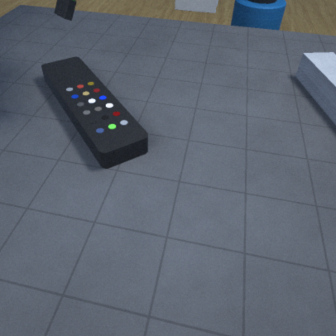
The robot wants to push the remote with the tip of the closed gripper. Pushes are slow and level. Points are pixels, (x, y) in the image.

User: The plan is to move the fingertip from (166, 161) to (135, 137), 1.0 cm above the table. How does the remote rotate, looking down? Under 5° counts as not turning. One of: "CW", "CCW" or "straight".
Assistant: straight
